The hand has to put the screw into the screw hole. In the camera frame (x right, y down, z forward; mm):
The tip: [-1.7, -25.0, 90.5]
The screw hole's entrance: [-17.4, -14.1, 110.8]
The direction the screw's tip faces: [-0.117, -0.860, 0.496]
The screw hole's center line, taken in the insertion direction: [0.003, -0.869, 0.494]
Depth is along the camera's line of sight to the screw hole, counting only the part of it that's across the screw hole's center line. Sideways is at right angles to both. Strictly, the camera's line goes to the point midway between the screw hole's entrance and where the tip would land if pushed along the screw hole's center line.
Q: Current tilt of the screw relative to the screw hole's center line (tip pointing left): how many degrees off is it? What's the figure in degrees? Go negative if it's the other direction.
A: 7
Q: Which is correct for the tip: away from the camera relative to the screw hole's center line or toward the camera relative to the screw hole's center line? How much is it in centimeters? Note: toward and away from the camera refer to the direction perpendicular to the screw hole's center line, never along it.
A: 2.48 cm toward
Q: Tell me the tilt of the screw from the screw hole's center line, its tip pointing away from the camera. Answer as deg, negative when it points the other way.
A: 1
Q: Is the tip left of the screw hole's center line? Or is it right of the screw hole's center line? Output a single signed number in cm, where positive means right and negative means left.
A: 1.27
